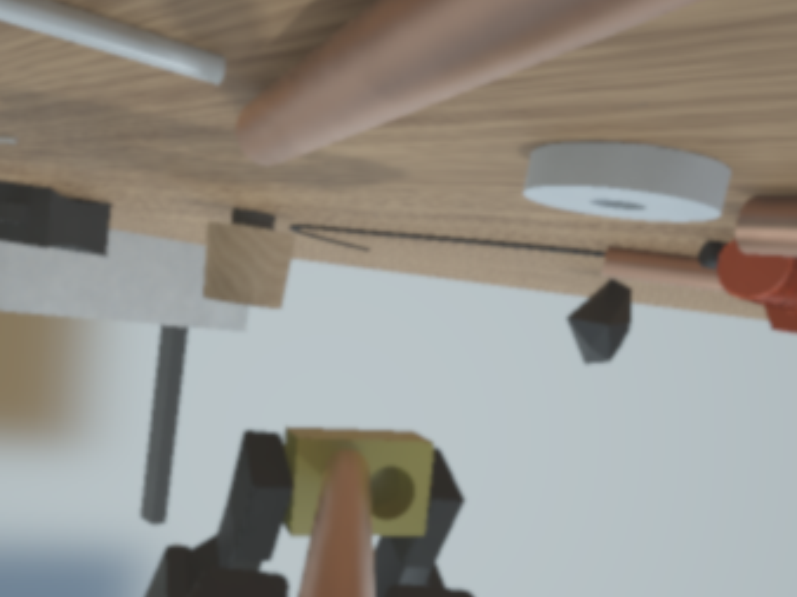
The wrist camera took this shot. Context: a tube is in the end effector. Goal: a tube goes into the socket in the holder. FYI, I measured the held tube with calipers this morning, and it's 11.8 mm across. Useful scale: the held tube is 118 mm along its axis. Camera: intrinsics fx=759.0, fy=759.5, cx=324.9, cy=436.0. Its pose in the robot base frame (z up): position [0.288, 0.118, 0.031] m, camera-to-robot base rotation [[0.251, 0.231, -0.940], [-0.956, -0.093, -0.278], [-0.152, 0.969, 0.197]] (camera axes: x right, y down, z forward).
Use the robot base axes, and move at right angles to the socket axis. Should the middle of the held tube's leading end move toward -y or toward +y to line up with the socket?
-y
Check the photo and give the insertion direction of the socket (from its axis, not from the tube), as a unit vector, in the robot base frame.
[-1.00, -0.01, 0.04]
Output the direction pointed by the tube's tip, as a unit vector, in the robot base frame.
[-0.95, -0.30, 0.01]
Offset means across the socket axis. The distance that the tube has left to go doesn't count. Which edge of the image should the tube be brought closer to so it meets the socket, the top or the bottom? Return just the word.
bottom
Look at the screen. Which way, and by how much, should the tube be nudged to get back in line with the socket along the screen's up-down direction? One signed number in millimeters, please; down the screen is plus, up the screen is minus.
+7.2 mm
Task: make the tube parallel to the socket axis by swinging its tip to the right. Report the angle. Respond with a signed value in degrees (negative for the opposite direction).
-17
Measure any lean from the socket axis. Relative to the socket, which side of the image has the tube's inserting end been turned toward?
Right
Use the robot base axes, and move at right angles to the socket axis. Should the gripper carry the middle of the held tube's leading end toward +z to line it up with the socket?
Yes
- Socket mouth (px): [389, 493]
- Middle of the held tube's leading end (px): [347, 471]
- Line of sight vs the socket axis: 25 degrees
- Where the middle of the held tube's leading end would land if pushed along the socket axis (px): [345, 469]
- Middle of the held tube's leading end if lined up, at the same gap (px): [391, 495]
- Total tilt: 17 degrees
